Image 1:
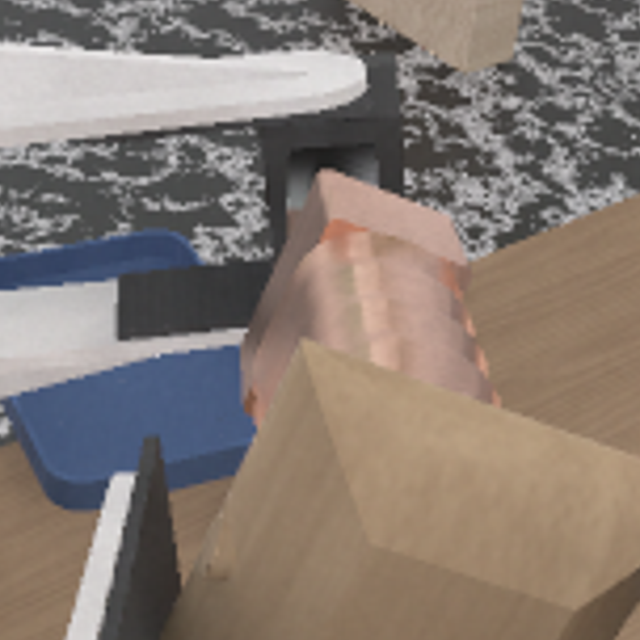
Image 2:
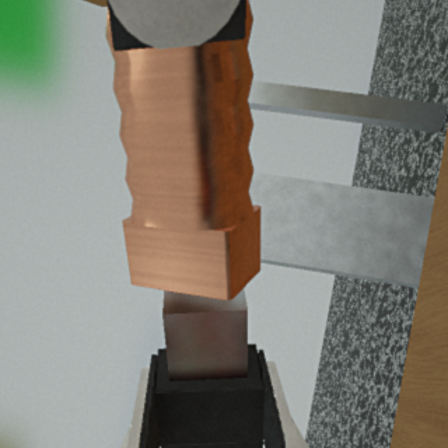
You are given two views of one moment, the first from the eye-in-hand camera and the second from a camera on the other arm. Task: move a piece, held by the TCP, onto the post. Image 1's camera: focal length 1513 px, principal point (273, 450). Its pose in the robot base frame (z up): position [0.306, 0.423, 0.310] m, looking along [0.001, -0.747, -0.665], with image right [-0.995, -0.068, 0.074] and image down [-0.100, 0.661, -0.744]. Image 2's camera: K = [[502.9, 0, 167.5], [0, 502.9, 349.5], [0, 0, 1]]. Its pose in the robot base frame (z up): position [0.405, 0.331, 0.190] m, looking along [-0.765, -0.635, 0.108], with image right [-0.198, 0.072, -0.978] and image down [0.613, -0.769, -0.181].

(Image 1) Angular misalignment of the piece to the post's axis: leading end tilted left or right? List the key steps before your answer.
Leading end at (344, 286)
50 mm back along its center line: (388, 504)
If it were straight, that would be at (350, 512)
The difference has a component of 38.3 px right
At about 10.31 px/mm, that's 38.3 / 10.31 = 3.7 mm
Its rear end leans asin(3.7 / 50) = 4° that way, so its leading end points left
Answer: left

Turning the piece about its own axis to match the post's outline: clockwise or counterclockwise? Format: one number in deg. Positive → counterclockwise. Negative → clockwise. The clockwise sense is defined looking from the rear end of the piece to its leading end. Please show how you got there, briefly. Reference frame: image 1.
Across its leading end, its midline runs from (277, 261) to (409, 310)
Matched to the post, that would run from (271, 293) to (416, 279)
So it's rolled about 28° clockwise
Answer: 28

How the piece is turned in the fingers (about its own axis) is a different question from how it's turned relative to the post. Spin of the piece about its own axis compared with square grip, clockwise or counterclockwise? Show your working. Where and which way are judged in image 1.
Across its leading end, its midline runs from (277, 261) to (409, 310)
Square in the fingers, that would run from (271, 293) to (416, 279)
So it's rolled about 28° clockwise
Answer: clockwise

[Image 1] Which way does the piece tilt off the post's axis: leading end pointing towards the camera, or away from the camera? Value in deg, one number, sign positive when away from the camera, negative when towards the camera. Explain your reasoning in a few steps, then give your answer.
Leading end at (344, 286)
50 mm back along its center line: (388, 504)
If it were straight, that would be at (350, 512)
The difference has a component of 5.8 px towards the camera
At about 8.51 px/mm, that's 5.8 / 8.51 = 0.7 mm
Its rear end leans asin(0.7 / 50) = 1° that way, so its leading end points away from the camera
Answer: 1

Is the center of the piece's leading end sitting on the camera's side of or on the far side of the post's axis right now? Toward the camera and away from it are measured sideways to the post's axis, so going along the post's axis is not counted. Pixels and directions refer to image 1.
camera's side

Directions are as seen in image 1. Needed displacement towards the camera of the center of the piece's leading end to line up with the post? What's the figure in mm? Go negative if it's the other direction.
-1.8
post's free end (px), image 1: (338, 279)
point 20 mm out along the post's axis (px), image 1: (339, 353)
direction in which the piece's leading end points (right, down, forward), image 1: [-0.05, -0.52, 0.86]
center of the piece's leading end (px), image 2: (195, 277)
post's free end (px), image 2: (204, 299)
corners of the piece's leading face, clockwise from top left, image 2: (128, 285), (166, 257), (262, 269), (231, 302)
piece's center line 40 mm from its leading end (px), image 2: (182, 93)
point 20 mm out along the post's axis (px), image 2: (200, 222)
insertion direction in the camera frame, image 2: [0.09, 0.80, 0.59]
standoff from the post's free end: 5.8 mm
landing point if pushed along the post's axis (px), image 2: (197, 298)
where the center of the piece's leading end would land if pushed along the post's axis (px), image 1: (343, 266)
